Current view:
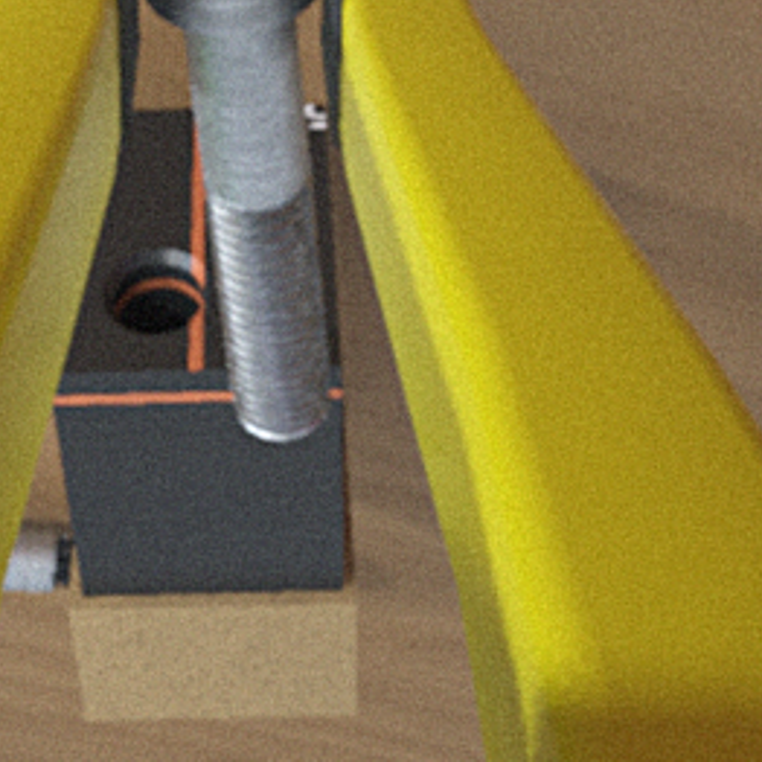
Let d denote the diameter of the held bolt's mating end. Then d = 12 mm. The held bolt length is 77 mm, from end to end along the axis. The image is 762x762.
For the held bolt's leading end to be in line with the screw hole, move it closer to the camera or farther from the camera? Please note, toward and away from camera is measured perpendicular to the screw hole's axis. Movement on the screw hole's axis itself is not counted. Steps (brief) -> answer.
Tip at (282, 402), screw hole at (157, 291)
Gap along the axis ≈ 10.4 mm
Pushed straight in, it lands at (284, 455)
Its miss has a component of 172.5 px closer to the camera
Scale that way ≈ 6.12 px/mm
Offset = 172.5 / 6.12 = 28.2 mm
Answer: Farther
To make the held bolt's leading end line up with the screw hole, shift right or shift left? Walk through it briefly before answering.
Tip at (282, 402), screw hole at (157, 291)
Gap along the axis ≈ 10.4 mm
Pushed straight in, it lands at (284, 455)
Its miss has a component of 115.5 px right
Scale that way ≈ 7.57 px/mm
Offset = 115.5 / 7.57 = 15.3 mm
Answer: Left
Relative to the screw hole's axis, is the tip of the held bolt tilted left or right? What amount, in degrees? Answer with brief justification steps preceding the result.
Tip at (282, 402)
50 mm back along its center line: (248, 99)
If it were straight, that would be at (272, 96)
The difference has a component of 23.8 px left
At about 9.51 px/mm, that's 23.8 / 9.51 = 2.5 mm
Its rear end leans asin(2.5 / 50) = 3° that way, so its tip points right
Answer: Right, 3 degrees
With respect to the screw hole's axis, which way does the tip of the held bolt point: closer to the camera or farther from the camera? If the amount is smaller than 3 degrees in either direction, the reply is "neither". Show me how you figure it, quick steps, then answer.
Tip at (282, 402)
50 mm back along its center line: (248, 99)
If it were straight, that would be at (272, 96)
The difference has a component of 0.2 px closer to the camera
At about 6.48 px/mm, that's 0.2 / 6.48 = 0.0 mm
Its rear end leans asin(0.0 / 50) = 0° that way
Answer: neither
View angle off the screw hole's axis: 42 degrees
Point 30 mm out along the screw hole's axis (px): (142, 133)
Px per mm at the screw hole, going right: 7.2
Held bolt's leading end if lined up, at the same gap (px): (152, 239)
